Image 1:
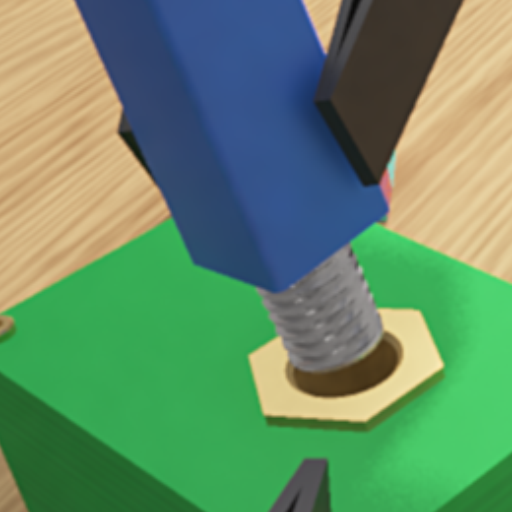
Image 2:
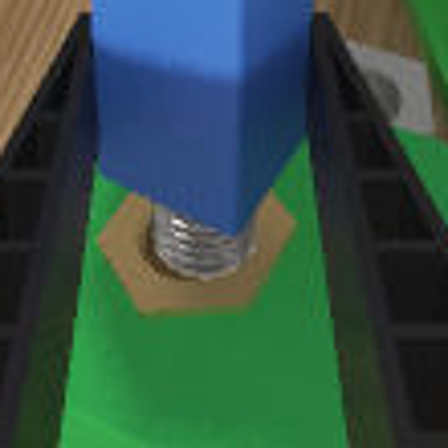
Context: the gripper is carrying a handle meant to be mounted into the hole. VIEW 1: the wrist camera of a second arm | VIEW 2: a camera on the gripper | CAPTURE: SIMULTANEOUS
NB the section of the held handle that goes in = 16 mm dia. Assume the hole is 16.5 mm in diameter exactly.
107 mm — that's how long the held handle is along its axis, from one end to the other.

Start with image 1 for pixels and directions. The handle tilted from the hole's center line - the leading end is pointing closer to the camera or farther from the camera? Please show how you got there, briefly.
If it were straight, the handle would be seen about 55° from end-on
It's seen about 59° from end-on
Its tail end leans 59 - 55 = 4° farther from the camera, so its leading end points closer to the camera
So: Closer
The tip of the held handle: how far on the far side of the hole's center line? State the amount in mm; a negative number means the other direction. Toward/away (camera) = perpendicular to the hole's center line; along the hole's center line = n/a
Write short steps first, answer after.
Image 1: leading end at [337, 343], hole at [344, 360]
Image 2: leading end at [204, 237], hole at [195, 230]
Let g be the gap along the axis, d the offset away from image 1's camera, and s the offset to the right in image 1
s ≈ -0.4 mm
In image 1 it looks 2.8 mm out along the axis: 0.82 g + 0.58 d = 2.8
In image 2 it looks -1.4 mm out along the axis: 0.61 g - 0.77 d - 0.19 s = -1.4
Solving: g = 1.3 mm, d = 3.0 mm
So: 3.0
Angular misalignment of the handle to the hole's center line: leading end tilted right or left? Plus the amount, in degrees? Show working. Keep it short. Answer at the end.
Leading end at [337, 343]
50 mm back along its center line: [210, 51]
If it were straight, that would be at [265, 44]
The difference has a component of 55.4 px left
At about 7.51 px/mm, that's 55.4 / 7.51 = 7.4 mm
Its tail end leans asin(7.4 / 50) = 9° that way, so its leading end points right
So: Right, 9°
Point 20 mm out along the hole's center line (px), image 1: [318, 251]
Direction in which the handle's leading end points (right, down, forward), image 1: [0.27, 0.77, 0.58]
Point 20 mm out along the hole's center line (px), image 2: [172, 147]
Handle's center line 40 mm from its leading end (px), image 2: [204, 50]
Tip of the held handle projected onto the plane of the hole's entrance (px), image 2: [205, 242]
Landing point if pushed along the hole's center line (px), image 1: [339, 350]
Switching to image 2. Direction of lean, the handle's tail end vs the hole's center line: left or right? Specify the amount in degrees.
Right, 9°
